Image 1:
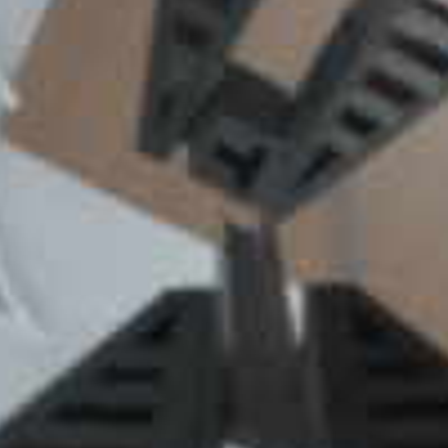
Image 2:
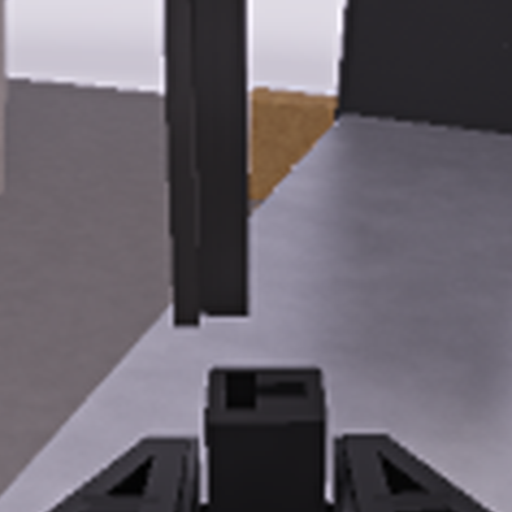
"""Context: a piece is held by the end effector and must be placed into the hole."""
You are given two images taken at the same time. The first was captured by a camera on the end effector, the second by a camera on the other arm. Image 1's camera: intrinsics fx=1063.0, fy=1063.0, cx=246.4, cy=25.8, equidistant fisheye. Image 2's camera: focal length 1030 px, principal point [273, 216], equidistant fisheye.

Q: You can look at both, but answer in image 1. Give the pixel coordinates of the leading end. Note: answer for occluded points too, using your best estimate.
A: [240, 234]
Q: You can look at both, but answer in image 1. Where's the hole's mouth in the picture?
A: [236, 161]
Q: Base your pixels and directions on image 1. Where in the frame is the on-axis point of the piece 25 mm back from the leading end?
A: [247, 303]
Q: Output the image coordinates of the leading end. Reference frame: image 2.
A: [214, 310]
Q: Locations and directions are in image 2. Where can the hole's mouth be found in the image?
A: [265, 390]
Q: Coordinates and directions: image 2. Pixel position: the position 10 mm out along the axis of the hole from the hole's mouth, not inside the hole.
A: [264, 293]
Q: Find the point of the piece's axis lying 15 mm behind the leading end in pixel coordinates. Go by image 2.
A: [210, 170]
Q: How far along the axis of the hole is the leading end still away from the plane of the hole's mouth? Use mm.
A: 5.0 mm
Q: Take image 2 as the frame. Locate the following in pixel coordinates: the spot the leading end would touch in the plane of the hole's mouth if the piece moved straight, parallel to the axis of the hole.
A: [215, 354]
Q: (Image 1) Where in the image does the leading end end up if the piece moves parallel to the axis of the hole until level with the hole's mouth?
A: [240, 221]
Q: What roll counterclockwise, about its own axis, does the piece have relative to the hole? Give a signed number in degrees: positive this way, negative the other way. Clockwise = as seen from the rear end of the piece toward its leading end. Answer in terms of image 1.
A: -1
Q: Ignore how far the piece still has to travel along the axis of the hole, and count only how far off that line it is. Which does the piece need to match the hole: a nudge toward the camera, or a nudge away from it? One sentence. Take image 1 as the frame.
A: It needs a nudge toward the camera.
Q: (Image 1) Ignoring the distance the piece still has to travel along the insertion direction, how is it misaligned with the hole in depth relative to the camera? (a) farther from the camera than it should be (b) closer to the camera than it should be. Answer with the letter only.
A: a
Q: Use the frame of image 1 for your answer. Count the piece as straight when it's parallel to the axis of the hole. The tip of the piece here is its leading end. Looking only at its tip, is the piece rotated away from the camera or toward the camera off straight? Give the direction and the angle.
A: Away from the camera, 4°
